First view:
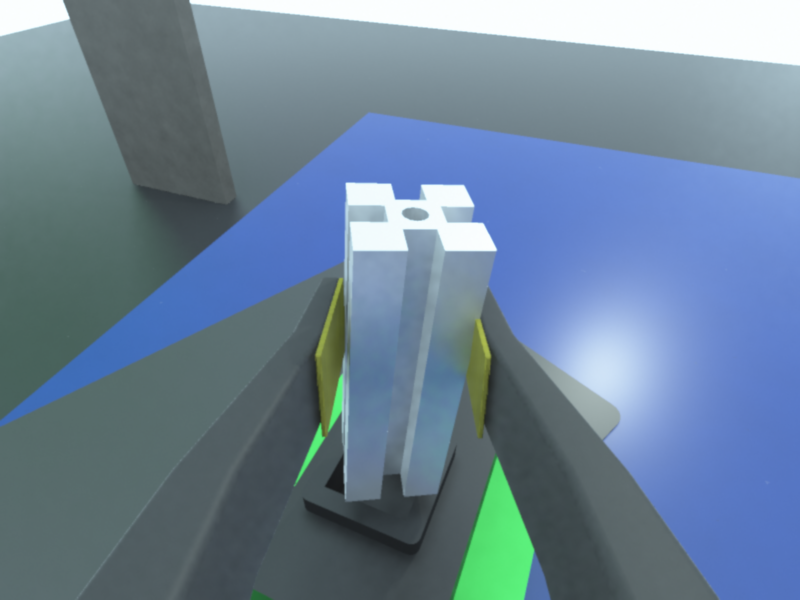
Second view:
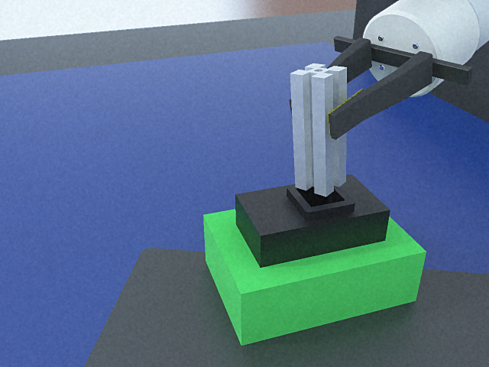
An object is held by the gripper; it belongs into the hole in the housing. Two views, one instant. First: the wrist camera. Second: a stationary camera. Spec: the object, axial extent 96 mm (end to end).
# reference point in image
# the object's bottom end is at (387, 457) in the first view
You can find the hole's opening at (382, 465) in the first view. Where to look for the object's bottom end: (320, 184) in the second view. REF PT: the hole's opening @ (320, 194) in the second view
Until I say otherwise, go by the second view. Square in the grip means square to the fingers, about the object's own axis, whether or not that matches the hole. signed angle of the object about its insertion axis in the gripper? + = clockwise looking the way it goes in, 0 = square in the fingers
-8°

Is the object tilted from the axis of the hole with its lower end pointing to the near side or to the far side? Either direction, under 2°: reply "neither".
neither

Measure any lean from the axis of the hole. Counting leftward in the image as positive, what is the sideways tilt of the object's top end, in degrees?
5°

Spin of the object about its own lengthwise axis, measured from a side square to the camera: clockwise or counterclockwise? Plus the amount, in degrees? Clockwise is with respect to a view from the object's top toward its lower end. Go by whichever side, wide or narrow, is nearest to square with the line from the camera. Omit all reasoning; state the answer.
clockwise, 34°

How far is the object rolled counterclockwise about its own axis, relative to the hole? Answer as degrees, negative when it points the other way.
31

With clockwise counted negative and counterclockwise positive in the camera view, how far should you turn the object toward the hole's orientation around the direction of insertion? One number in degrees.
-31°

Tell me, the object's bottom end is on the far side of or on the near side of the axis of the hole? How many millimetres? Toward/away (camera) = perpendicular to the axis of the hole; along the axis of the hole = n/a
far side, 2.5 mm

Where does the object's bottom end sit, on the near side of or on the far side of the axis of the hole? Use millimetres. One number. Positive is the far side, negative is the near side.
2.5
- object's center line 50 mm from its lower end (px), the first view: (398, 355)
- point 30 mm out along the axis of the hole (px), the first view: (380, 415)
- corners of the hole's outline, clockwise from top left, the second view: (295, 188), (328, 182), (345, 200), (311, 207)
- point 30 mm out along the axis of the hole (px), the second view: (322, 162)
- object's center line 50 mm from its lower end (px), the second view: (319, 128)
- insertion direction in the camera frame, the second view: [0.01, 0.87, 0.50]
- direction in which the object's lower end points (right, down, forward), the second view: [0.09, 0.88, 0.46]
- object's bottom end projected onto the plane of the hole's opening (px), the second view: (320, 192)
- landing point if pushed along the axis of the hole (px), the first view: (387, 469)

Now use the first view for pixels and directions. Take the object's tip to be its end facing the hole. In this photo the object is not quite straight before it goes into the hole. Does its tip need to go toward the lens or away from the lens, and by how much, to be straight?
Away from the lens, 2°
